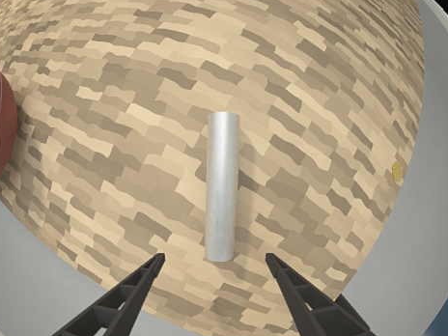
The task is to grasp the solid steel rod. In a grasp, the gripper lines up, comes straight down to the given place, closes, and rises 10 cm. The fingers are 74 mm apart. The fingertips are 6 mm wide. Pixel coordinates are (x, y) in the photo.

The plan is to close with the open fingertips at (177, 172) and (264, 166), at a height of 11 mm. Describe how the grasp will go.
It's held firmly, and lifts cleanly.
